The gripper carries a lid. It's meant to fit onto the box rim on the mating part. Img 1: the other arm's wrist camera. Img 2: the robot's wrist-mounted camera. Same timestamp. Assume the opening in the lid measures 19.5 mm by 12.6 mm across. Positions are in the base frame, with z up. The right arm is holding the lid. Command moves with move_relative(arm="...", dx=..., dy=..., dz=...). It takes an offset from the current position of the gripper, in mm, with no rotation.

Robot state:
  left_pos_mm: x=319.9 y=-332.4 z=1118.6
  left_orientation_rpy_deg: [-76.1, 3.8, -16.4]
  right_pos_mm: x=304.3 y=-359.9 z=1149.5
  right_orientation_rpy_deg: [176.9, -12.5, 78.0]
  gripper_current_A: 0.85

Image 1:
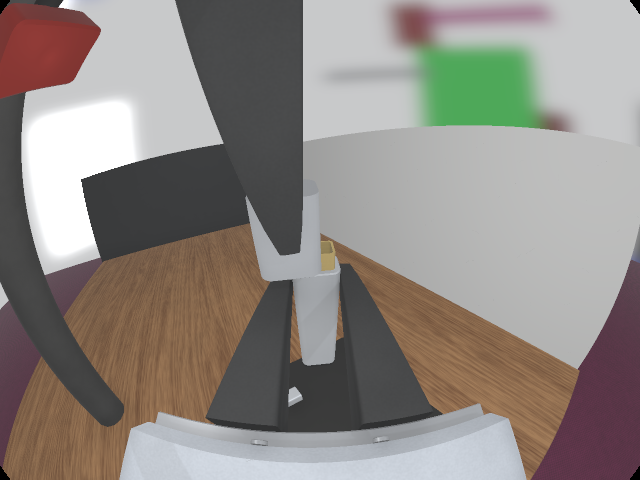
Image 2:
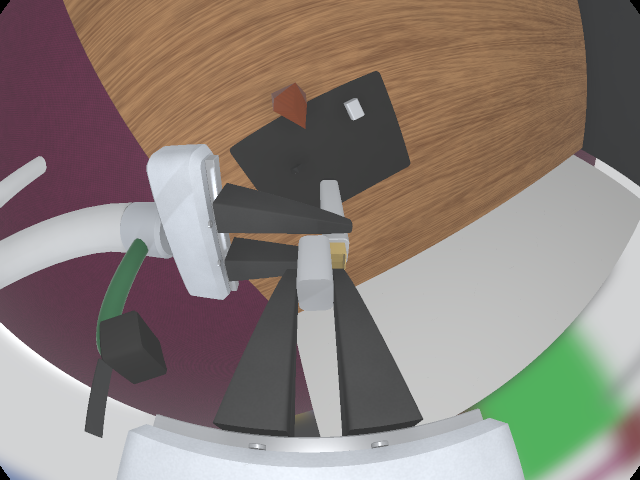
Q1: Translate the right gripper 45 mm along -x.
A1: move_relative(arm="right", dx=-45.0, dy=0.0, dz=0.0)
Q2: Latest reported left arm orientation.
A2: [-76.1, 3.8, -16.4]
